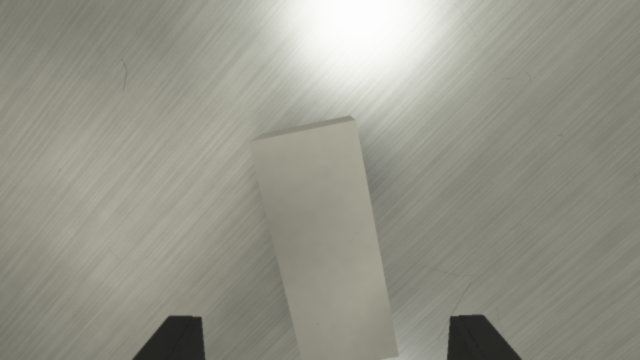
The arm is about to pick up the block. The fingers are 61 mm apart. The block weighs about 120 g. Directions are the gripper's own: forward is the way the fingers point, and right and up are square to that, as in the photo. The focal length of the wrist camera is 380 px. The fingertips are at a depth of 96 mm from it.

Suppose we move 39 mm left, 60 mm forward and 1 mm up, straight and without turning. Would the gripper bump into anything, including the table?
Yes
